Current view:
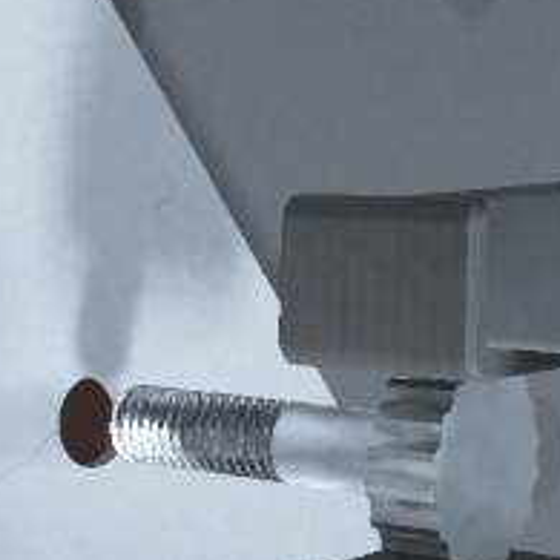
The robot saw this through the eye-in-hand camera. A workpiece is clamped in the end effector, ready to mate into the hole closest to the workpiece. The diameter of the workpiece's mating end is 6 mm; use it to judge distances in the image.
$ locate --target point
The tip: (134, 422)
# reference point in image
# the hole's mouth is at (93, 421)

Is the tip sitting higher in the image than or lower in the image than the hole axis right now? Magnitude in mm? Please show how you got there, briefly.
Tip at (134, 422), hole at (93, 421)
Gap along the axis ≈ 4.8 mm
Pushed straight in, it lands at (93, 420)
Its miss has a component of 1.0 px toward the top of the picture
Scale that way ≈ 13.02 px/mm
Offset = 1.0 / 13.02 = 0.1 mm
Answer: Higher, 0.1 mm

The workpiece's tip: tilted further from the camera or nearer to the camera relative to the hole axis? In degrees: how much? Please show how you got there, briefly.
If it were straight, the workpiece would be seen about 42° from end-on
It's seen about 50° from end-on
Its rear end leans 50 - 42 = 8° further from the camera, so its tip points nearer to the camera
Answer: Nearer, 8 degrees

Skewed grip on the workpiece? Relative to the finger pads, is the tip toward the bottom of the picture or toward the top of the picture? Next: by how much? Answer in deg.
0 degrees

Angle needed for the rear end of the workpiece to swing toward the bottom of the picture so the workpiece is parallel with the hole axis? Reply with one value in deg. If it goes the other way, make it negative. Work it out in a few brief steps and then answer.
Tip at (134, 422)
30 mm back along its center line: (483, 466)
If it were straight, that would be at (450, 435)
The difference has a component of 30.1 px toward the bottom of the picture
At about 15.52 px/mm, that's 30.1 / 15.52 = 1.9 mm
Its rear end leans asin(1.9 / 30) = 4° that way, so its tip points toward the top of the picture
Answer: -4
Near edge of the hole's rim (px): (58, 420)
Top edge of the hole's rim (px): (96, 375)
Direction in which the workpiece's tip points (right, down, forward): [-0.83, -0.03, 0.56]
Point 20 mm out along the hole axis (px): (282, 429)
